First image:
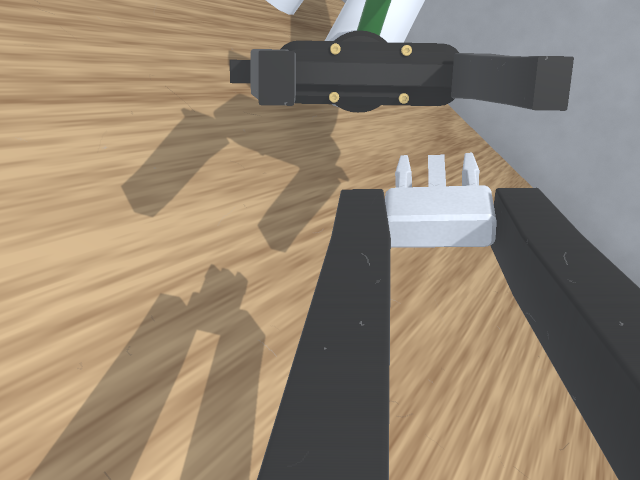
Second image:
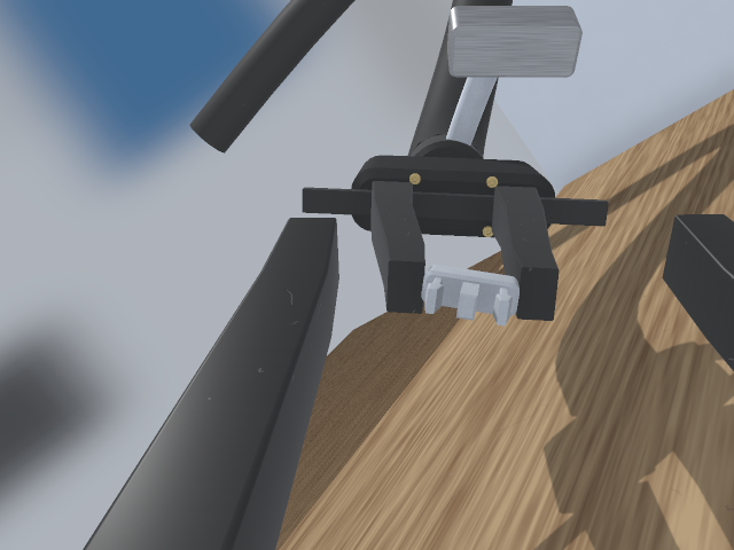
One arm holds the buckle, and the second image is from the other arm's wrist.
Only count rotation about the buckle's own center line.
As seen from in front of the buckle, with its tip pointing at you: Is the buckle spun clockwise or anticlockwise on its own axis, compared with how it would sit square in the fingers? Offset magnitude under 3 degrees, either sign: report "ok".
Clockwise
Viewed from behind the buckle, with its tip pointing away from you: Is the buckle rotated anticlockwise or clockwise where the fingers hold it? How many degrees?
5 degrees anticlockwise
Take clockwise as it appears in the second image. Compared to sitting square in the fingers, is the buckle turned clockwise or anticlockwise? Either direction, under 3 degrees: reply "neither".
Clockwise
